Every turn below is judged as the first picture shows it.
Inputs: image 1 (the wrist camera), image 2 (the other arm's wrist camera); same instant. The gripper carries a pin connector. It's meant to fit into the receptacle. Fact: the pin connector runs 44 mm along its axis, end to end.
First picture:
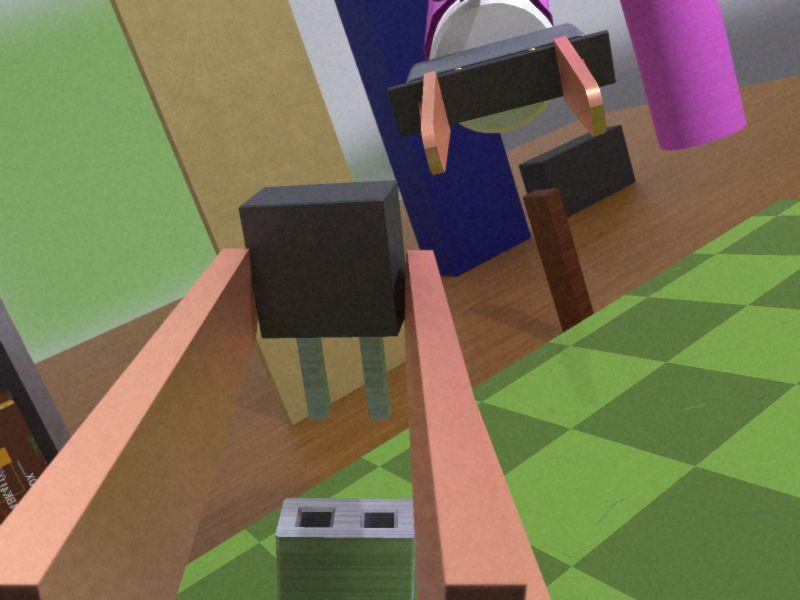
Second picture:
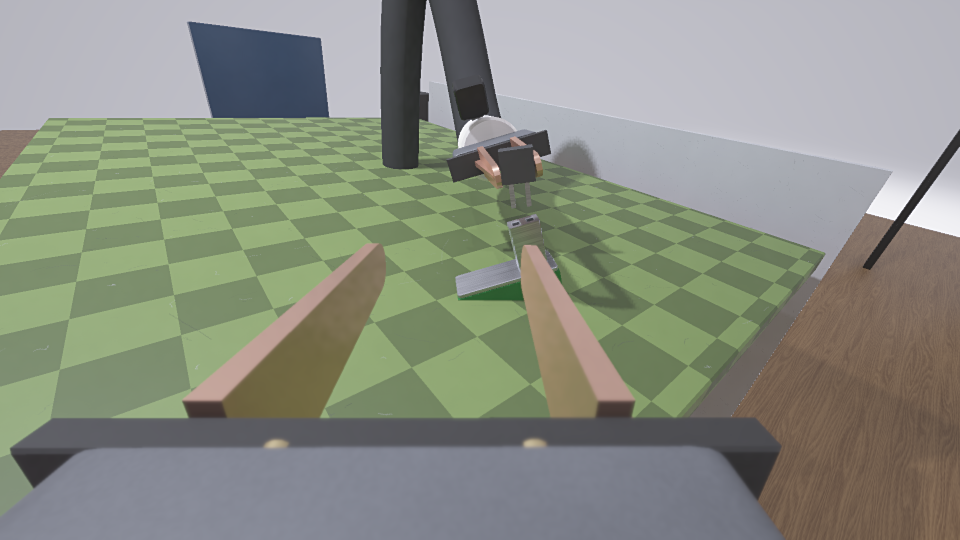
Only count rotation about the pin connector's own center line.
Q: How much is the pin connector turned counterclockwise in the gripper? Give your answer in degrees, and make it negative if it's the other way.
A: -11

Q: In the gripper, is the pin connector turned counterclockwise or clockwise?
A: Clockwise
